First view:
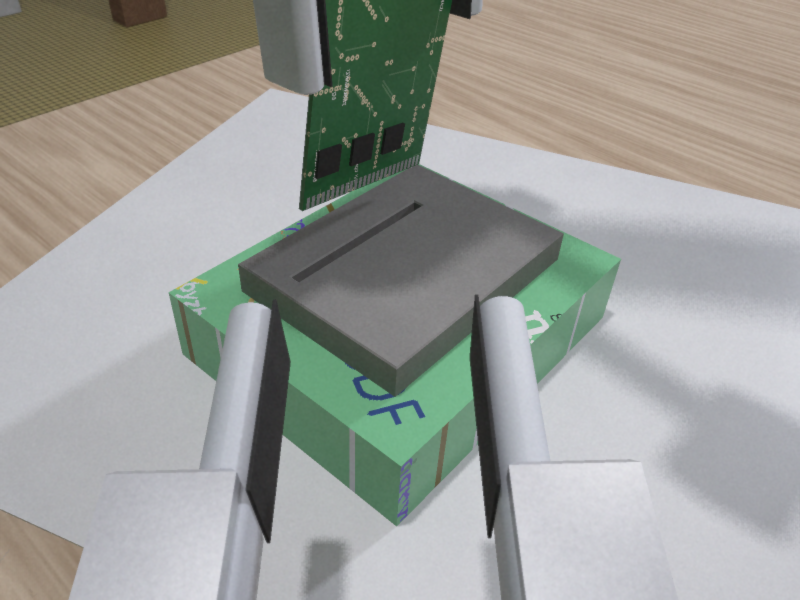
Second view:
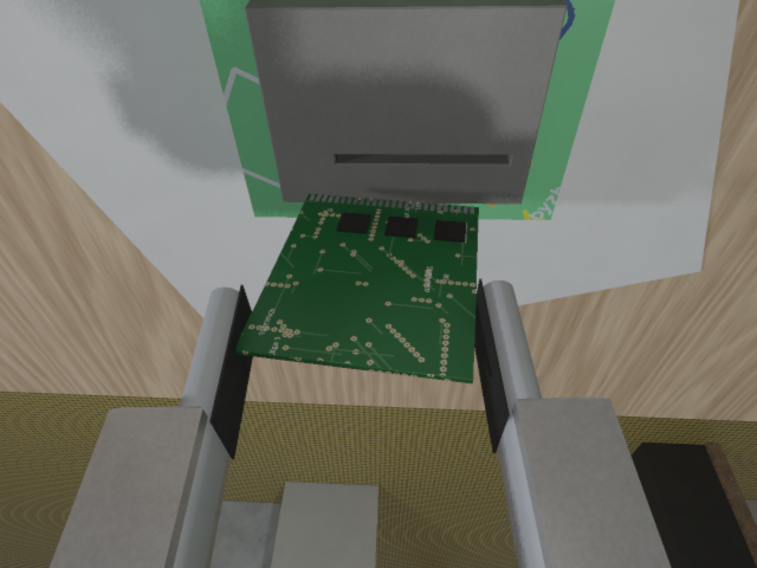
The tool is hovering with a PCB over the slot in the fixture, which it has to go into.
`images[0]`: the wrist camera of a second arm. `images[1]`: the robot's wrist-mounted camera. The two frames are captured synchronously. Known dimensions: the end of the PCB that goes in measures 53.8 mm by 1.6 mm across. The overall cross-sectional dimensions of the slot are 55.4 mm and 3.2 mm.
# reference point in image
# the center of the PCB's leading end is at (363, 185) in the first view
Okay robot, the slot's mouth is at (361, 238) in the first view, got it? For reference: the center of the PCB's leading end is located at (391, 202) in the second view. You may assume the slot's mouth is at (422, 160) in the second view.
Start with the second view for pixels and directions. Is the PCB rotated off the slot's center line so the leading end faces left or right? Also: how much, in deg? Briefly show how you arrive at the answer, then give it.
Leading end at (391, 202)
50 mm back along its center line: (362, 317)
If it were straight, that would be at (387, 327)
The difference has a component of 24.1 px left
At about 4.09 px/mm, that's 24.1 / 4.09 = 5.9 mm
Its rear end leans asin(5.9 / 50) = 7° that way, so its leading end points right
So: 7° right
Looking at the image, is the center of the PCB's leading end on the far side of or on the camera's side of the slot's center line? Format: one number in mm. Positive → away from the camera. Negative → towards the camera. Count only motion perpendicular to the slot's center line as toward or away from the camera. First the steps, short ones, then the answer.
The second view: leading end at (391, 202), slot at (422, 160)
The first view: leading end at (363, 185), slot at (361, 238)
Let g be the gap along the axis, d the offset away from the second view's camera, and s the offset to the right in the second view
s ≈ -9.5 mm
In the second view it looks 12.3 mm out along the axis: 0.54 g + 0.84 d + 0.05 s = 12.3
In the first view it looks 16.5 mm out along the axis: 0.81 g + 0.39 d - 0.44 s = 16.5
Solving: g = 11.4 mm, d = 7.9 mm
So: 7.9
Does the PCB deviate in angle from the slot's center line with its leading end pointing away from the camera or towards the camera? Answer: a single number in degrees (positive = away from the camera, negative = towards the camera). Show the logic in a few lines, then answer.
Leading end at (391, 202)
50 mm back along its center line: (362, 317)
If it were straight, that would be at (387, 327)
The difference has a component of 7.7 px towards the camera
At about 2.6 px/mm, that's 7.7 / 2.6 = 3.0 mm
Its rear end leans asin(3.0 / 50) = 3° that way, so its leading end points away from the camera
So: 3
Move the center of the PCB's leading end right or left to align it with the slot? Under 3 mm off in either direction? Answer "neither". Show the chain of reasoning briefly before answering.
Leading end at (391, 202), slot at (422, 160)
Gap along the axis ≈ 11.5 mm
Pushed straight in, it lands at (392, 180)
Its miss has a component of 29.5 px left
Scale that way ≈ 3.1 px/mm
Offset = 29.5 / 3.1 = 9.5 mm
So: right
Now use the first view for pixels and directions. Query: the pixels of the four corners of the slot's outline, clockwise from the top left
(291, 276), (414, 201), (421, 204), (298, 281)
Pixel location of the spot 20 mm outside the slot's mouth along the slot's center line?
(361, 182)
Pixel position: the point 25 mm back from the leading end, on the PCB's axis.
(375, 109)
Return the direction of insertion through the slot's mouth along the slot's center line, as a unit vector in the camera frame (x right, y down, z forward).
[-0.04, 0.75, 0.65]
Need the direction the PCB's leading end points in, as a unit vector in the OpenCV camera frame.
[-0.16, 0.78, 0.61]
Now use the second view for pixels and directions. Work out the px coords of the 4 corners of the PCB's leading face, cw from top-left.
(310, 193), (476, 206), (476, 210), (311, 197)
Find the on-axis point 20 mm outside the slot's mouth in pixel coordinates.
(423, 198)
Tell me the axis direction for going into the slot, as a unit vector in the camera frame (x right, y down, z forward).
[0.04, -0.73, 0.69]
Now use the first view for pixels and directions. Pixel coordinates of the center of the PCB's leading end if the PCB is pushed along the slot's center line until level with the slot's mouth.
(363, 215)
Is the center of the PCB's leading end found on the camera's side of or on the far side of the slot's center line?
far side
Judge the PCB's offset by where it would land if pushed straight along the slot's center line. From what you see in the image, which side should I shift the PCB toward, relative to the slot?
The left
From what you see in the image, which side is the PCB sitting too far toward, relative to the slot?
The right
